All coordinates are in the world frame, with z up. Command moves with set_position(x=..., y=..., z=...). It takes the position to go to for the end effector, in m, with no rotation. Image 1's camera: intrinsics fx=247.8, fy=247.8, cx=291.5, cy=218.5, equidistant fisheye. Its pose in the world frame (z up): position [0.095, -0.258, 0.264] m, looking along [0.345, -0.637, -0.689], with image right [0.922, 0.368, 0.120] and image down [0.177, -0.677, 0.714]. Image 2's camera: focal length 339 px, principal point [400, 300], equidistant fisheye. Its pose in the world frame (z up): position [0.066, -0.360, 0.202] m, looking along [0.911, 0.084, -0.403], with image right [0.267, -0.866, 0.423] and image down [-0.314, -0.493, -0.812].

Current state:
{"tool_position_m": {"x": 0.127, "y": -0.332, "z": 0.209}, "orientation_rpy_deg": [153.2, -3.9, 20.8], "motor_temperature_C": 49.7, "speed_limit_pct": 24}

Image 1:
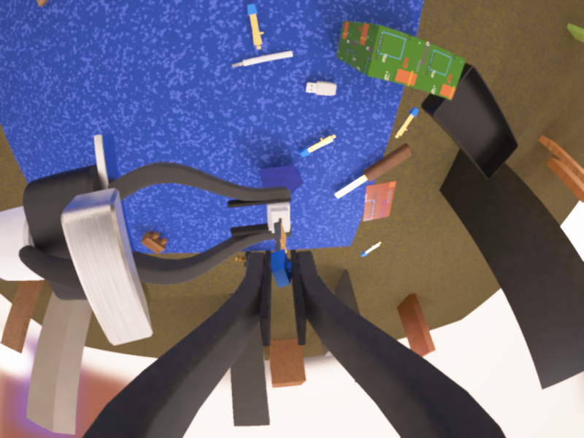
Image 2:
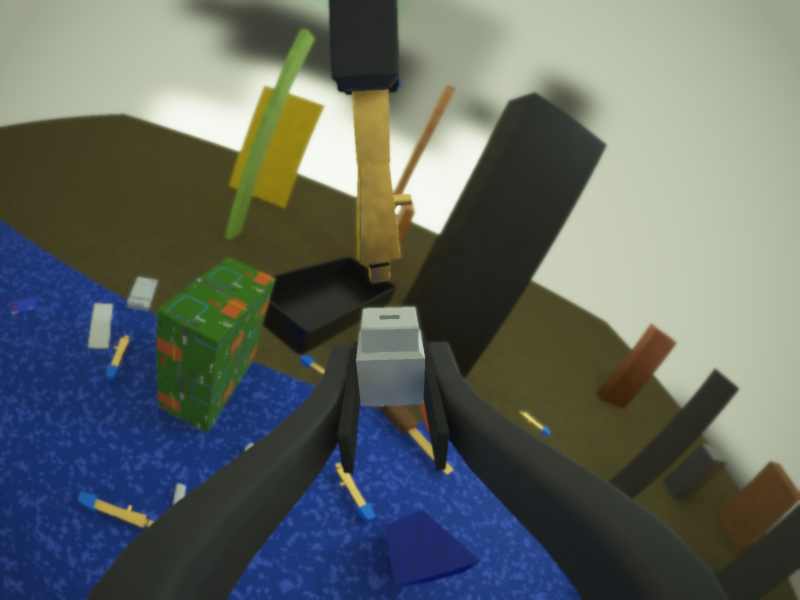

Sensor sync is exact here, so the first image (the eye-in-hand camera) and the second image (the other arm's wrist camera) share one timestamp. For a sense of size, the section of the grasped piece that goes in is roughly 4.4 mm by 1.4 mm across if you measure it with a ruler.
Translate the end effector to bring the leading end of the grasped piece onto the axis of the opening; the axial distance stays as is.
set_position(x=0.129, y=-0.333, z=0.210)

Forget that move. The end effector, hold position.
set_position(x=0.127, y=-0.332, z=0.209)
